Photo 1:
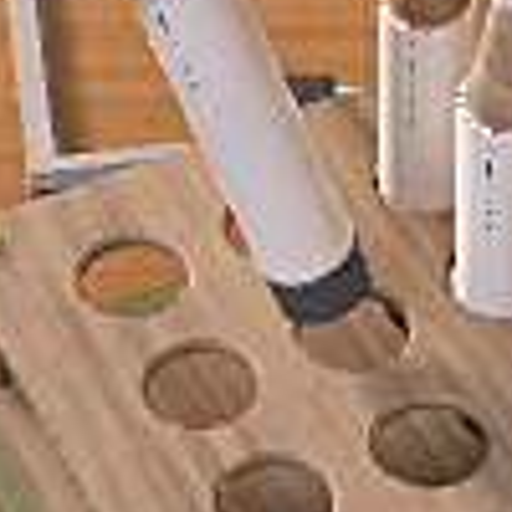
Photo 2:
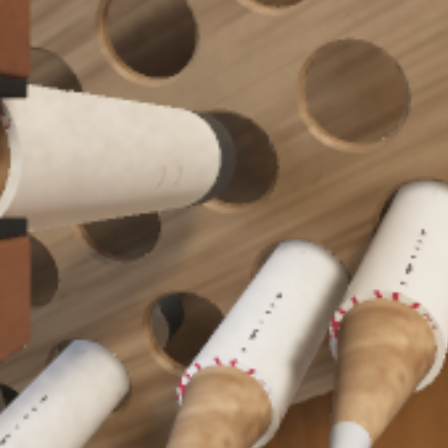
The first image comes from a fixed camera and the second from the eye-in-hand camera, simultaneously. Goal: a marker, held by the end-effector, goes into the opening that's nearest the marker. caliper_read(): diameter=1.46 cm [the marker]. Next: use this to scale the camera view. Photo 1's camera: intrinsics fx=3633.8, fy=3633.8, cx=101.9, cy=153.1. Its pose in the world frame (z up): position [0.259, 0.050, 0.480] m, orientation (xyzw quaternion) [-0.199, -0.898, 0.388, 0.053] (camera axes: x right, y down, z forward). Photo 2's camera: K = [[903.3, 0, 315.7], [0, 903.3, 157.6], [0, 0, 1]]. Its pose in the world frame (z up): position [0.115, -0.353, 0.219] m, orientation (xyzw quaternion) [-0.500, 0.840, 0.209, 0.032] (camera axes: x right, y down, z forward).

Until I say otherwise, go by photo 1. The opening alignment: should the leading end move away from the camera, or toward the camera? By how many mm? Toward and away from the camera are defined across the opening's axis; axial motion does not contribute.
away, 1.7 mm
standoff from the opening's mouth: 9.0 mm
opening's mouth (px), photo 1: (354, 327)
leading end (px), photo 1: (327, 294)
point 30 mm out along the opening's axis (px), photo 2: (147, 234)
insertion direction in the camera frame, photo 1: [0.06, 0.72, 0.69]
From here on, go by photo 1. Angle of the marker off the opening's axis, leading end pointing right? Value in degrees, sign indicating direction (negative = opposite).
19
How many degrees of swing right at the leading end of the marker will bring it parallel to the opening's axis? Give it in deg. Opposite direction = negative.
-19
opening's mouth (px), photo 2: (225, 162)
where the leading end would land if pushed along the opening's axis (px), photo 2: (213, 140)
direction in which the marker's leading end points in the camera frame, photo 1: [0.37, 0.74, 0.56]
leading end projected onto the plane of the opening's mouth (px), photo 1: (328, 336)
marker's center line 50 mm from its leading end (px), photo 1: (206, 35)
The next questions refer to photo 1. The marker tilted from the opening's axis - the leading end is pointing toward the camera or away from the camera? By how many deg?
toward, 6°
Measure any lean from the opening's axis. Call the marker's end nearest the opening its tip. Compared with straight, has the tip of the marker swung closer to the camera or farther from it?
closer
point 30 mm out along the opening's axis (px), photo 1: (352, 183)
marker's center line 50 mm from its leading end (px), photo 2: (33, 158)
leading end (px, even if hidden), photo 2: (192, 158)
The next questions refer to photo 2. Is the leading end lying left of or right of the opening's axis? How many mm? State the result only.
left, 2.1 mm
